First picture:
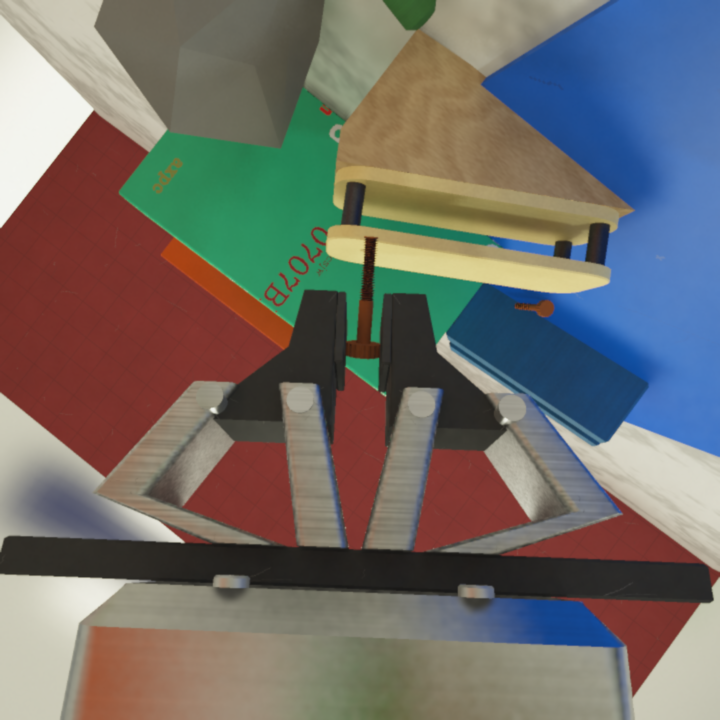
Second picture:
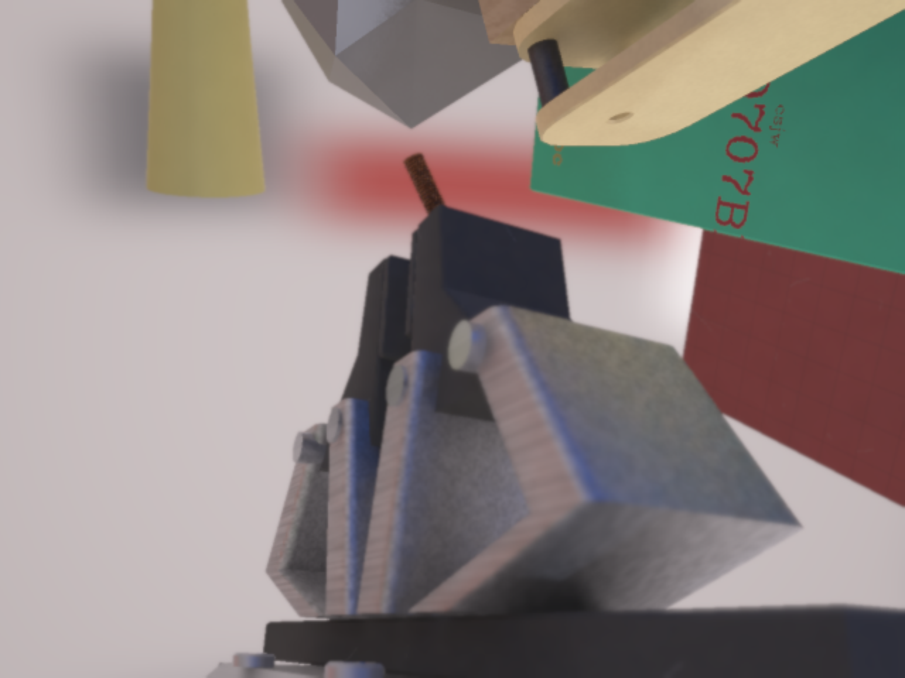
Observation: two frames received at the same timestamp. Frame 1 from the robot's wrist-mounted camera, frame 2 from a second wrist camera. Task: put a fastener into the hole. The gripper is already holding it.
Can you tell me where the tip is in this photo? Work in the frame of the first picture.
(371, 236)

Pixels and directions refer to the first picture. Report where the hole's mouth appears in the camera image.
(367, 251)

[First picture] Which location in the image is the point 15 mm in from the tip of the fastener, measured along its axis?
(365, 313)

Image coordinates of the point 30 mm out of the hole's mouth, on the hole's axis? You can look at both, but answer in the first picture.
(352, 362)

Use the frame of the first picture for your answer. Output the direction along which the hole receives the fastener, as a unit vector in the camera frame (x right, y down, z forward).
[0.14, -0.99, 0.00]

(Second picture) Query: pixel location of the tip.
(412, 157)

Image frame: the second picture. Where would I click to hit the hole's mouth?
(620, 118)

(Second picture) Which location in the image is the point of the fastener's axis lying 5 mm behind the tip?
(428, 191)

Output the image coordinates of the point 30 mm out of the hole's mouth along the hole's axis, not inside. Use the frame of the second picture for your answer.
(668, 300)

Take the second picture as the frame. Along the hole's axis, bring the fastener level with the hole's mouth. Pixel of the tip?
(403, 120)

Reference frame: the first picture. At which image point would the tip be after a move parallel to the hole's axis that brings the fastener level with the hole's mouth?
(375, 210)

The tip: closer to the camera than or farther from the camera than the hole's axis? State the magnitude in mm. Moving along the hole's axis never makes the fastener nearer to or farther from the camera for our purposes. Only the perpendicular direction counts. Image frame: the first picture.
39.5 mm closer

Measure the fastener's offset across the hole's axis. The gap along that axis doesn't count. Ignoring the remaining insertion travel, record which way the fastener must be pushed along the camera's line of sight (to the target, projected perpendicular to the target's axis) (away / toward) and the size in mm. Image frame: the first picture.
Away, 39.5 mm

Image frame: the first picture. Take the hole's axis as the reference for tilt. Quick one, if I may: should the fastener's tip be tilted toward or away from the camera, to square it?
Away

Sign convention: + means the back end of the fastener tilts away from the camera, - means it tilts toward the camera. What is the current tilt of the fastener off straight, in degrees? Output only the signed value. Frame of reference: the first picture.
+11

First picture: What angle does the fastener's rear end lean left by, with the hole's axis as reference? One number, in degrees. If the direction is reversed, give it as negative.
-4

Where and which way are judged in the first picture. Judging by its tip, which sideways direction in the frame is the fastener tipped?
Left

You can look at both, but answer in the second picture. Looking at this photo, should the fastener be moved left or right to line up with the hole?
It should be moved right.

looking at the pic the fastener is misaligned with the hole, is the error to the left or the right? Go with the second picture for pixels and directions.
to the left
